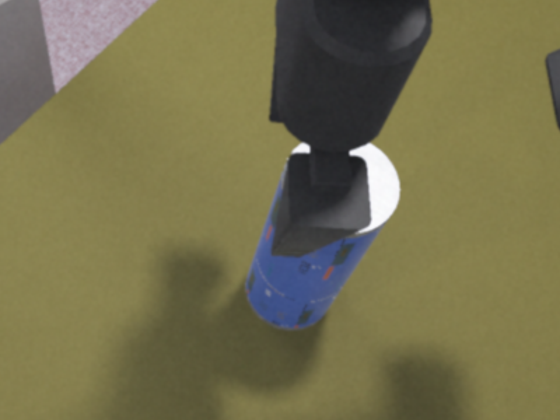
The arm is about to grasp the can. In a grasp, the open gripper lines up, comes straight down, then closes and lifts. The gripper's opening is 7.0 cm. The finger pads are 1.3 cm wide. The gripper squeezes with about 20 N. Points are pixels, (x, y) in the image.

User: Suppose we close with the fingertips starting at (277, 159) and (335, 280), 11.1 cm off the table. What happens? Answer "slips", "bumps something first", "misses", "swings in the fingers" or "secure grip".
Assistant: secure grip
